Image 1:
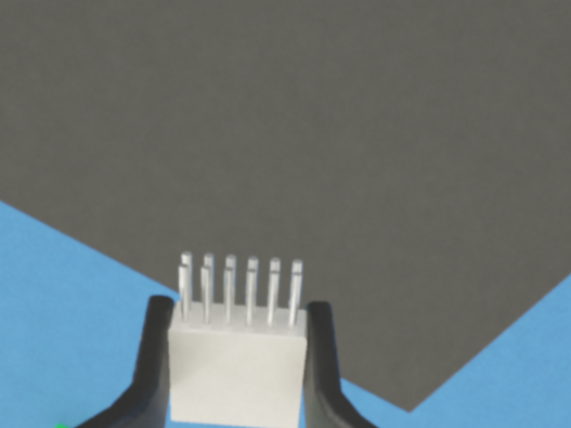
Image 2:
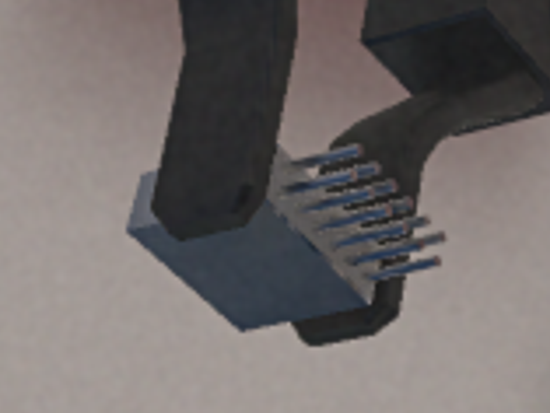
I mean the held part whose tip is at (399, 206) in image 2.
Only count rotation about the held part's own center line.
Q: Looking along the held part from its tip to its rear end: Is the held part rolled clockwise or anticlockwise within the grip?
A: clockwise
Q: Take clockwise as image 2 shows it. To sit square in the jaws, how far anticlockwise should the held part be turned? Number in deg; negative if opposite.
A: +3.4
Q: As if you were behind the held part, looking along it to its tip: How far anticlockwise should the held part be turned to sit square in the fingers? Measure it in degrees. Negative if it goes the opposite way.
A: -3.4
